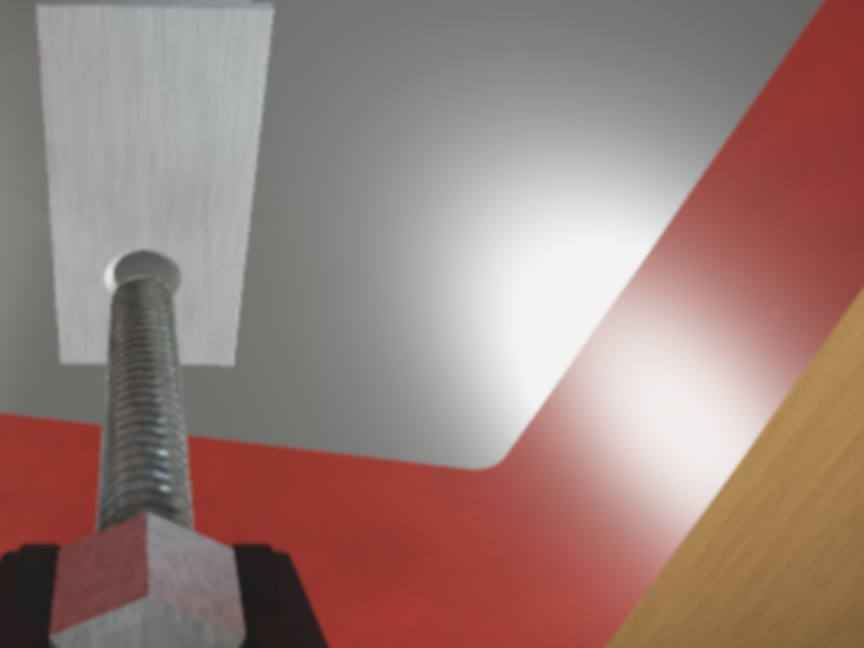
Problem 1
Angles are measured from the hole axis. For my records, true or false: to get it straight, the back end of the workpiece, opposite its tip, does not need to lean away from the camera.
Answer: False
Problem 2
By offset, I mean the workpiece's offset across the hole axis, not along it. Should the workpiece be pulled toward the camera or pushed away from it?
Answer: pushed
